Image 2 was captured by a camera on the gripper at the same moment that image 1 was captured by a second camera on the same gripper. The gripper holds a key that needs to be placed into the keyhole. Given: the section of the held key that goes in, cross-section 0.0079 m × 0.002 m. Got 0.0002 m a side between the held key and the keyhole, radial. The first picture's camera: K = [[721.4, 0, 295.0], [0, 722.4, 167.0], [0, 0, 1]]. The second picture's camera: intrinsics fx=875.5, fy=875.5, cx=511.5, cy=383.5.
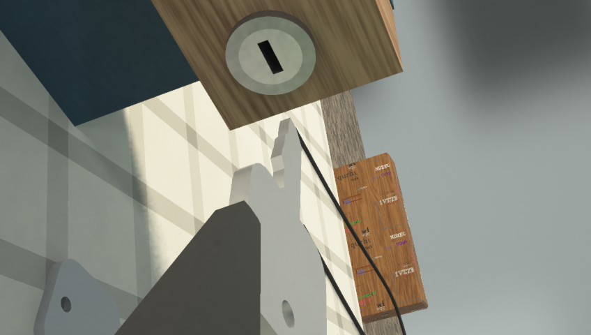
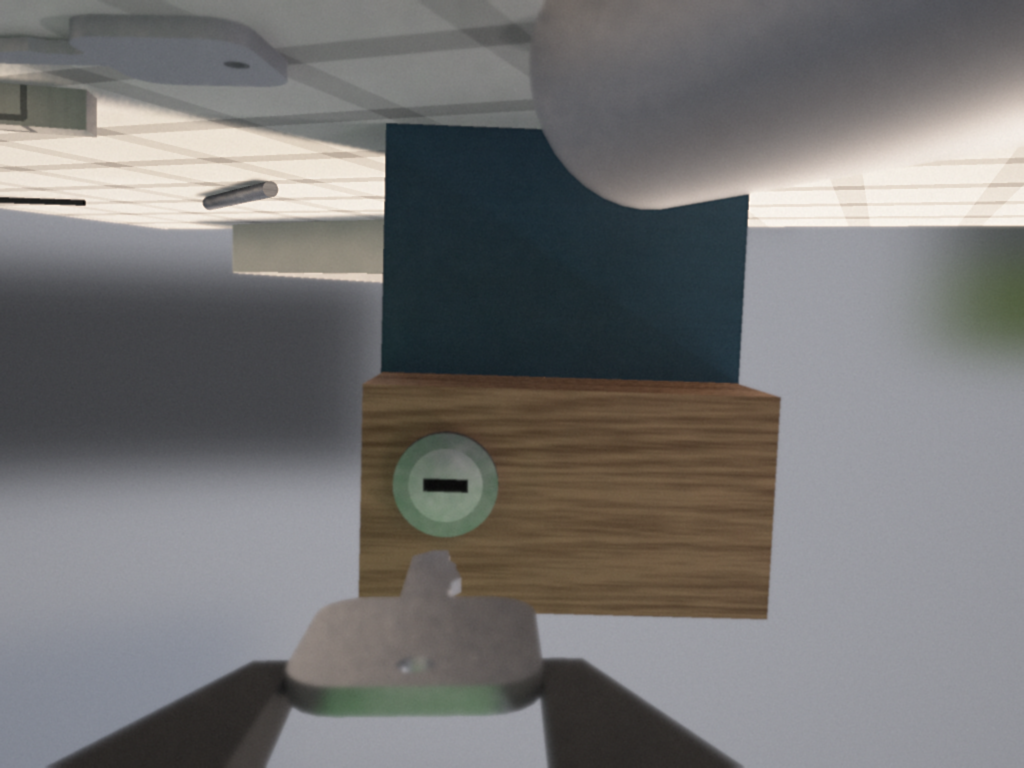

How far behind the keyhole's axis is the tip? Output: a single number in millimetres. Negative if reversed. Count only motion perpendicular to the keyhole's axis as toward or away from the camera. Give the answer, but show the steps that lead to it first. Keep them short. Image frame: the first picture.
The first picture: tip at (287, 124), keyhole at (270, 57)
The second picture: tip at (440, 556), keyhole at (445, 485)
Let g be the gap along the axis, d the offset away from the first picture's camera, and s the offset to the right in the first picture
s ≈ 4.4 mm
In the first picture it looks 11.8 mm out along the axis: 0.52 g + 0.85 d - 0.02 s = 11.8
In the second picture it looks 2.0 mm across the axis (right is positive): -0.97 d - 0.25 s = 2.0
Solving: g = 28.1 mm, d = -3.2 mm
Answer: -3.2

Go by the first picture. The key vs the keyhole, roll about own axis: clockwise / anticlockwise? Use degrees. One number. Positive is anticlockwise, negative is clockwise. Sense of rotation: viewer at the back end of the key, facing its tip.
2

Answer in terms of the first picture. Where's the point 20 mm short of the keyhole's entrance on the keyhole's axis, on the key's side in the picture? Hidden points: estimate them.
(265, 110)

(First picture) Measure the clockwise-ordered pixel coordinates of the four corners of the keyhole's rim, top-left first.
(257, 43), (267, 39), (283, 70), (273, 74)

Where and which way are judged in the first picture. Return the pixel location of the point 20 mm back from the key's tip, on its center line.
(284, 196)

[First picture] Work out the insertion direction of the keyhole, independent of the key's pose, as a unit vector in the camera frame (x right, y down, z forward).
[0.02, -0.64, 0.77]

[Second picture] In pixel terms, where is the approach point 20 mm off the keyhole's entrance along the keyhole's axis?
(439, 510)

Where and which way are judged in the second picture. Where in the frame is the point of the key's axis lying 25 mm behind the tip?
(428, 612)

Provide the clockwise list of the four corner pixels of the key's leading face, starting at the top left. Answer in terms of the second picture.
(432, 550), (447, 550), (448, 563), (432, 563)

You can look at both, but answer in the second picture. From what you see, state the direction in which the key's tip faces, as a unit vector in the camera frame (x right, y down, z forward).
[-0.02, -0.09, 1.00]

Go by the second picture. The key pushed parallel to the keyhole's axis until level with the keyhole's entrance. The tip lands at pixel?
(449, 514)

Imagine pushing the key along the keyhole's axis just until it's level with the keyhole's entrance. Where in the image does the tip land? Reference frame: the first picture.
(291, 45)

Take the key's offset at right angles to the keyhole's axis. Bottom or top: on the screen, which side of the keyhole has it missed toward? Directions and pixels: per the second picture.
bottom
